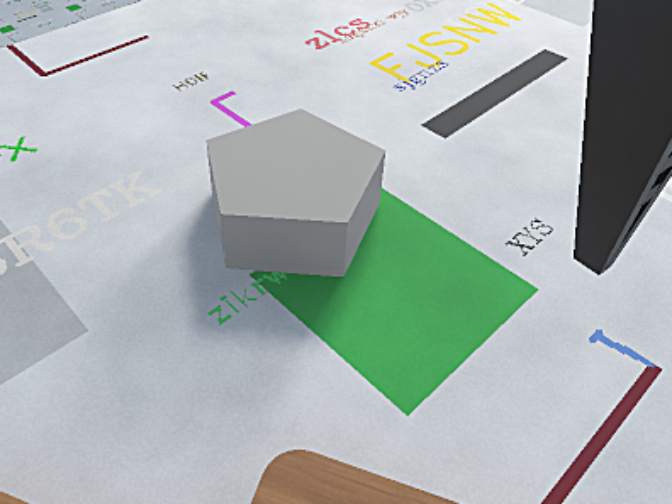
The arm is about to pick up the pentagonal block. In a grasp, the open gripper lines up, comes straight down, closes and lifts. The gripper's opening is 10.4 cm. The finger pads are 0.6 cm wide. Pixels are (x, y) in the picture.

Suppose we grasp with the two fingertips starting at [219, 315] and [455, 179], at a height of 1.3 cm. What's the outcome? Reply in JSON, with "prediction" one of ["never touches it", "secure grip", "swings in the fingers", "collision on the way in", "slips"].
{"prediction": "slips"}
